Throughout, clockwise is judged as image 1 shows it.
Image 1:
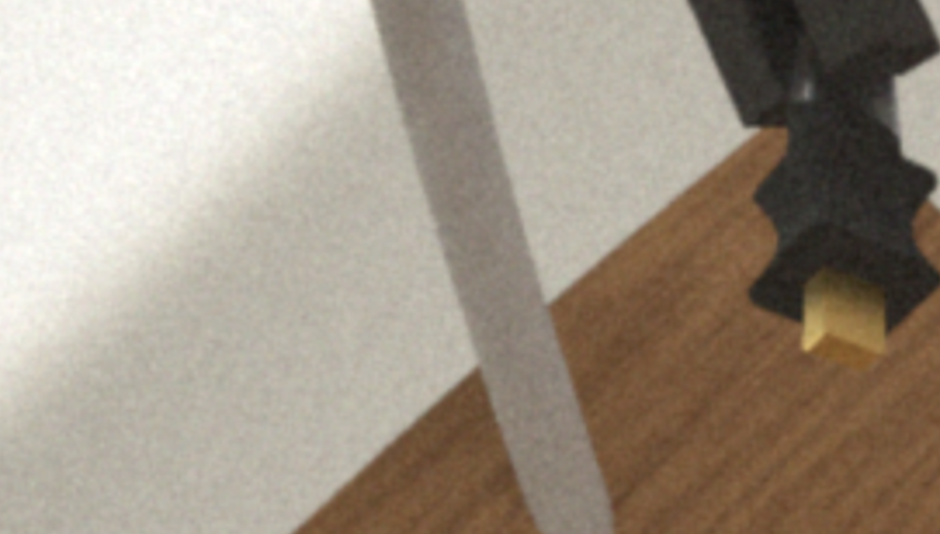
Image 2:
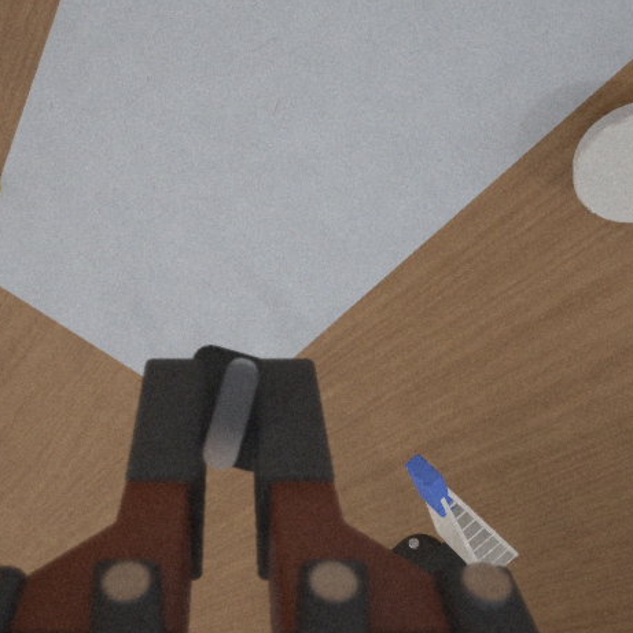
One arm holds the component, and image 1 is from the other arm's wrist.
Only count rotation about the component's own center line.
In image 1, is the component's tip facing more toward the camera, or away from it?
Toward
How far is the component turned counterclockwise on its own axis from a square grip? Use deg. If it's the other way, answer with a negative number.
16
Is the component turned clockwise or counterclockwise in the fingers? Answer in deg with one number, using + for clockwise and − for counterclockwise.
-16
